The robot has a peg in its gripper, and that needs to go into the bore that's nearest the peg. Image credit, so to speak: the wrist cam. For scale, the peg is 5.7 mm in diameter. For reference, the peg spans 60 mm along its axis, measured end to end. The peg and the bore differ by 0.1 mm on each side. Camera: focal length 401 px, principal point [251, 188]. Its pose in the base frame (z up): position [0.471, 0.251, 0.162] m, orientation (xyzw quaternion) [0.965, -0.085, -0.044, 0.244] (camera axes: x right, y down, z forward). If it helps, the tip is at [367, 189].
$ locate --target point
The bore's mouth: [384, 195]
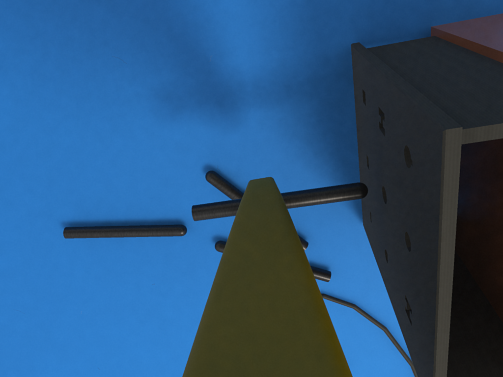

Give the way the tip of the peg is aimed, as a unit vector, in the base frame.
[1.00, 0.00, 0.00]

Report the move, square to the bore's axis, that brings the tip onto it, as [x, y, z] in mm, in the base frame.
[0.0, -0.3, 4.5]

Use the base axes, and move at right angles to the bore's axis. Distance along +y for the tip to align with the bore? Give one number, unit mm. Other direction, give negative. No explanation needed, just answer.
0

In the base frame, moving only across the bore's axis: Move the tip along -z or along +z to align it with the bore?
+z
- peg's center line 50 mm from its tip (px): [222, 209]
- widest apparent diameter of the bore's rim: 18 px
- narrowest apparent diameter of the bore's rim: 4 px
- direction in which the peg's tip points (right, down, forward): [0.98, -0.14, -0.13]
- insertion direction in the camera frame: [0.98, -0.14, -0.13]
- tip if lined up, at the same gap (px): [370, 196]
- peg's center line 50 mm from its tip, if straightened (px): [222, 209]
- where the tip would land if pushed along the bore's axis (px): [381, 187]
